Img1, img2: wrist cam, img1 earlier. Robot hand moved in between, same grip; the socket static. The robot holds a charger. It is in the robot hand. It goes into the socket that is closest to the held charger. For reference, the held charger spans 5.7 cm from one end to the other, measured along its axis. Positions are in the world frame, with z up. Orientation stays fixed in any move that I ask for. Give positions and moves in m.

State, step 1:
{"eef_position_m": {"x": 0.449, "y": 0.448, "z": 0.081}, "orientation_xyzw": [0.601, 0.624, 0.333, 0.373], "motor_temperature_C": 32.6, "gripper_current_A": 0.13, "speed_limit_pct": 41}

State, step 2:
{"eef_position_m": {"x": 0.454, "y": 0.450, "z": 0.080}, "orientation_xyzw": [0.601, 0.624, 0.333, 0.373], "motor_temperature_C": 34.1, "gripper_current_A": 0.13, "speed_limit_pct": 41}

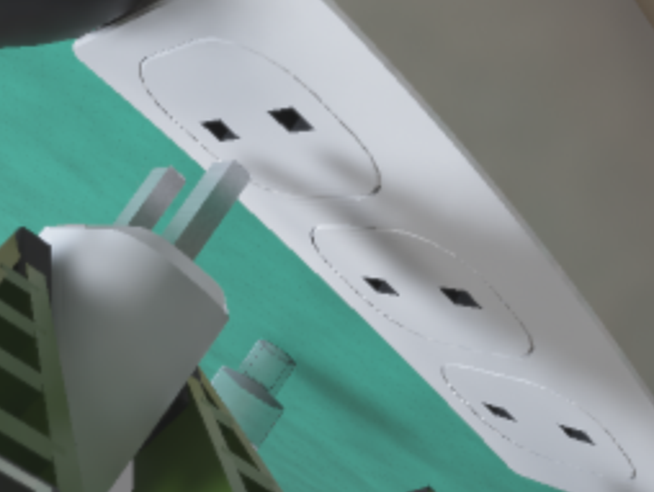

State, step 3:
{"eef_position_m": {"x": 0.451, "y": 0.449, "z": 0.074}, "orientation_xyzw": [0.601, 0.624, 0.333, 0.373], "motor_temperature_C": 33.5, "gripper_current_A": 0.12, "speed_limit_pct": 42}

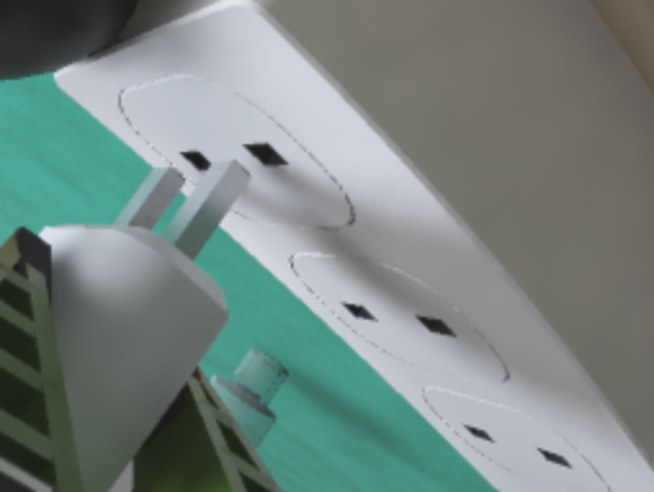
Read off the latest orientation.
[0.601, 0.624, 0.333, 0.373]
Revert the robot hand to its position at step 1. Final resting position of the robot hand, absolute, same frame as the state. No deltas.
{"x": 0.449, "y": 0.448, "z": 0.081}
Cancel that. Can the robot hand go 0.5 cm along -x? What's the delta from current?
{"x": -0.005, "y": 0.000, "z": 0.000}
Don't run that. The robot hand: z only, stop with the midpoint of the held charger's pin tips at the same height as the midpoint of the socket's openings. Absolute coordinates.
{"x": 0.451, "y": 0.449, "z": 0.071}
